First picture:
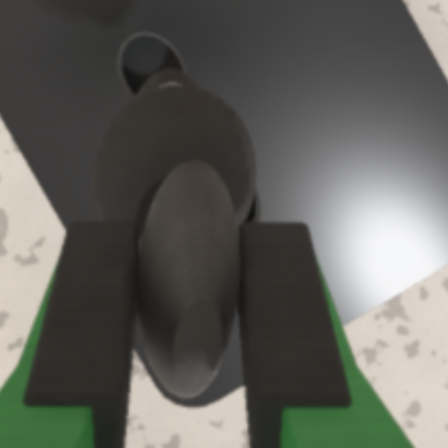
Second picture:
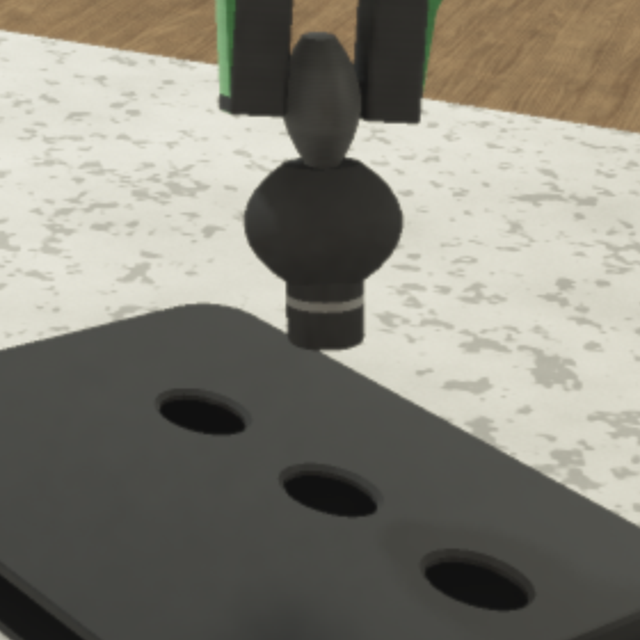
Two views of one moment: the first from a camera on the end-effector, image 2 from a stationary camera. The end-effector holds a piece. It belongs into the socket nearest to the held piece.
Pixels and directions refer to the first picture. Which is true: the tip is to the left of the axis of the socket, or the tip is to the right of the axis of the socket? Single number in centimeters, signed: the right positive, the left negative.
+0.34

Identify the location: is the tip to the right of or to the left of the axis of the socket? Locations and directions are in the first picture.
right

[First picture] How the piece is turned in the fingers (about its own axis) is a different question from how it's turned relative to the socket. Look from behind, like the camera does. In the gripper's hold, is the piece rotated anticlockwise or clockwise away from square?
It's rotated clockwise by 5.5 degrees.

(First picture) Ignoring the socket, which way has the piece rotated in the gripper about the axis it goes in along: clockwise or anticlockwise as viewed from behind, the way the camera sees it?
clockwise

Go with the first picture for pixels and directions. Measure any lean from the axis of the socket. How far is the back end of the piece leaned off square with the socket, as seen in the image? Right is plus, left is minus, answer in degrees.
3.9°

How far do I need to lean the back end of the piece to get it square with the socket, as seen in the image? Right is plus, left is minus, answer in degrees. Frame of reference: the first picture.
-3.9°
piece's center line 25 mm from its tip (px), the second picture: (322, 197)
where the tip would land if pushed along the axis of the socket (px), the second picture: (312, 492)
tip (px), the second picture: (325, 339)
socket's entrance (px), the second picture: (330, 489)
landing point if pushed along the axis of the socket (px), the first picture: (166, 69)
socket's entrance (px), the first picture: (152, 73)
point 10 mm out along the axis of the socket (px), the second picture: (335, 439)
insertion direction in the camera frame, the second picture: [-0.06, 0.95, 0.31]
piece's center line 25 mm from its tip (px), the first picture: (177, 190)
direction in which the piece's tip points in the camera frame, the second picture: [0.03, 0.99, 0.13]

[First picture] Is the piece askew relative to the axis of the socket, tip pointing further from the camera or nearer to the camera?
nearer

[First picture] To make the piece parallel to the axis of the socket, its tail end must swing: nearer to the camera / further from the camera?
nearer
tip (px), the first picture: (167, 109)

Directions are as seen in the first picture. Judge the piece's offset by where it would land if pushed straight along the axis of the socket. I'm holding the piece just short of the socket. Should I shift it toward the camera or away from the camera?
I should shift it away from the camera.

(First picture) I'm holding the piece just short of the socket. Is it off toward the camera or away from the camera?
It's off toward the camera.

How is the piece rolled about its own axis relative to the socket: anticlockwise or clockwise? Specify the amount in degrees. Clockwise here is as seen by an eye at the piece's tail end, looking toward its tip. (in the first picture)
34.3° clockwise

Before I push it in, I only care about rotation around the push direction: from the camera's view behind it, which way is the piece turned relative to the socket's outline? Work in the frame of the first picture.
Clockwise
